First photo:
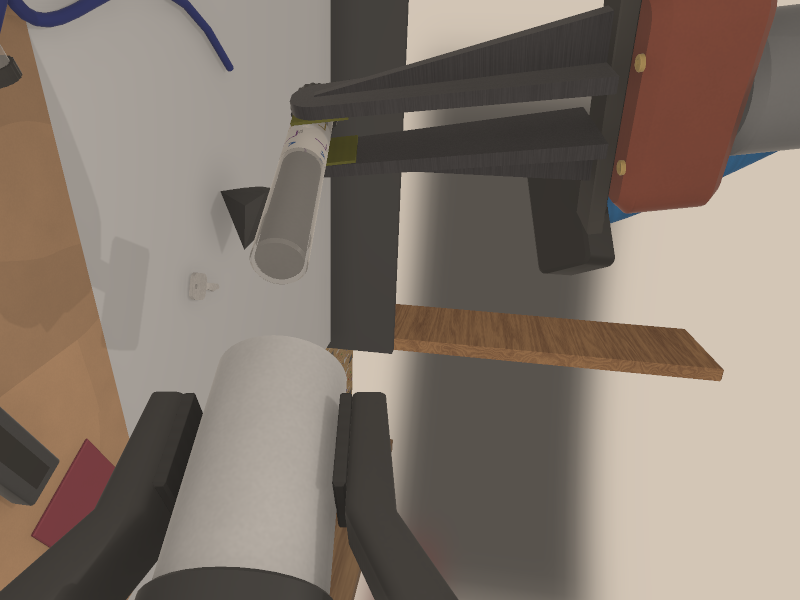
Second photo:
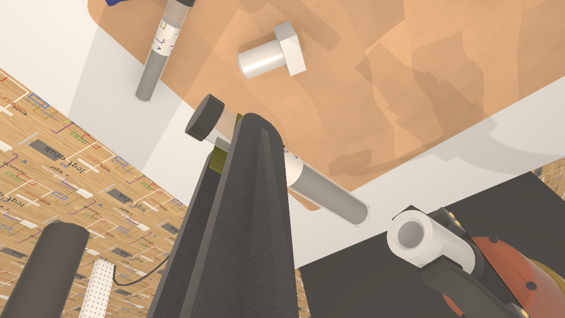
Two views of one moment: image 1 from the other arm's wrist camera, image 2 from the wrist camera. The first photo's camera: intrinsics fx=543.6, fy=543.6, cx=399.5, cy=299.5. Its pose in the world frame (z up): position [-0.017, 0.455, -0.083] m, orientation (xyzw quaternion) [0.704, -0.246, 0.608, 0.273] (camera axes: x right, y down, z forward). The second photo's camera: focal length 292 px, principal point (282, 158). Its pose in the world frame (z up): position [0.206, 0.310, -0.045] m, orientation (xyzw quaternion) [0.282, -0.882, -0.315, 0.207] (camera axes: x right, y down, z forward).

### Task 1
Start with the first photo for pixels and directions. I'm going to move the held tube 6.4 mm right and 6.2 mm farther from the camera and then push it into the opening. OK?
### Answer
Yes. It's already straight, so go ahead.
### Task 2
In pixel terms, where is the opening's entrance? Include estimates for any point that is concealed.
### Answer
(282, 378)
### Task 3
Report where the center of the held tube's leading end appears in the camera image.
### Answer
(278, 264)
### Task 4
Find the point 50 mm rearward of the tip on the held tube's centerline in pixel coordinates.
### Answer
(302, 166)
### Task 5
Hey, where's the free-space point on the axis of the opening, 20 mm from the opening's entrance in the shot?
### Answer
(295, 313)
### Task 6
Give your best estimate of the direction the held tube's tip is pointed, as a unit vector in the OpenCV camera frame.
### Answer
[0.02, 0.66, -0.75]
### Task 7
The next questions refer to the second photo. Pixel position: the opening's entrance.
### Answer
(408, 233)
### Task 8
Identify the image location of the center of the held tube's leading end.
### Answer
(360, 215)
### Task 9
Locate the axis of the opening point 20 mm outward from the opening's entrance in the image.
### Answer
(385, 219)
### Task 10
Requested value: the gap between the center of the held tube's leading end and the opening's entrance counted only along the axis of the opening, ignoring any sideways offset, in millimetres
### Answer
29.4 mm
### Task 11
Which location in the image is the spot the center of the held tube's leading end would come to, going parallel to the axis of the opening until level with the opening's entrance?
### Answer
(394, 234)
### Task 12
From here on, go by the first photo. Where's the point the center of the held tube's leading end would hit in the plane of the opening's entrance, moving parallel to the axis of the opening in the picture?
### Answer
(256, 355)
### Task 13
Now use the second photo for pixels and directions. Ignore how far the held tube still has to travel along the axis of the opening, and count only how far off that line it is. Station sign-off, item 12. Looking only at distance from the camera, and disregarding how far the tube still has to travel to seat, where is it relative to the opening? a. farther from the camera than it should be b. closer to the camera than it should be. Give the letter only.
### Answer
a
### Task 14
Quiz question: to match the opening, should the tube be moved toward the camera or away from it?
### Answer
Toward it
